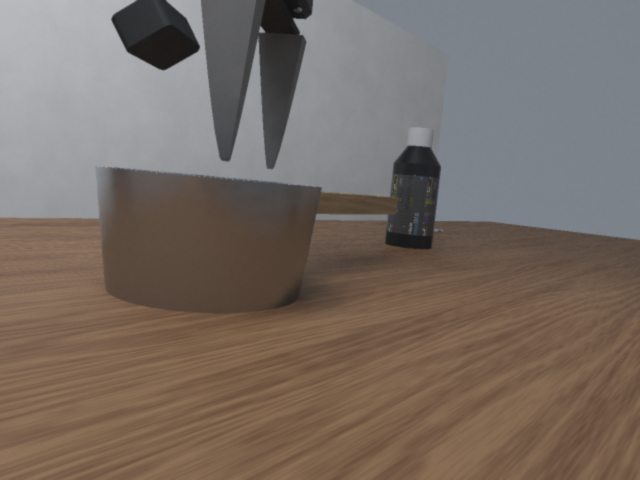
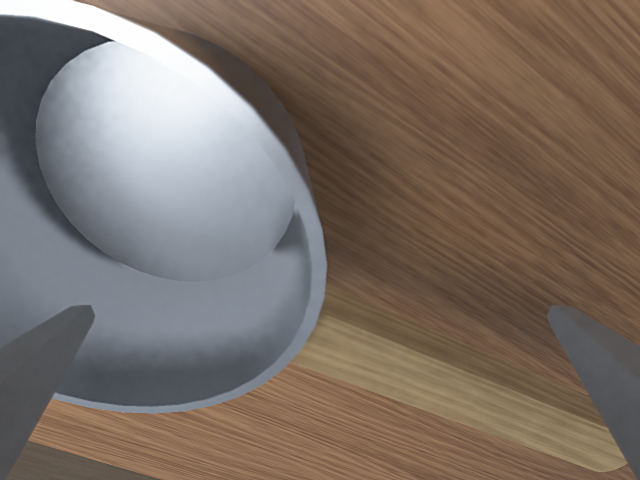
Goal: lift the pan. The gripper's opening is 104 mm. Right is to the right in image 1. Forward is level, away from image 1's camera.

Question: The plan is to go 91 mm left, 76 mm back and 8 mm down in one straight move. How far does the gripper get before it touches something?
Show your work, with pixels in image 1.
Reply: Path of the gripper's tip: [251, 165] to [39, 159]
Height above the table: 68 mm to 60 mm
Nothing is in the way.
Answer: All the way
